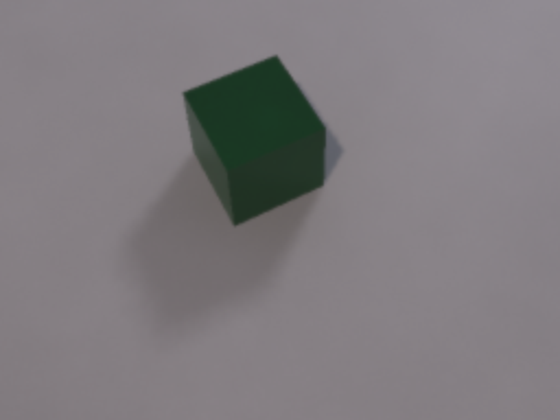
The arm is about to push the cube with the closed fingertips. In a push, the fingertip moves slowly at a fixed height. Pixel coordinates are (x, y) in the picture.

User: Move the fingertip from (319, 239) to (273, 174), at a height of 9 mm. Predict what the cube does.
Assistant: It slides along with almost no turn.

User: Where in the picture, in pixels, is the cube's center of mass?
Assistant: (255, 140)

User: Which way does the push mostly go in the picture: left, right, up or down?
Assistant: up
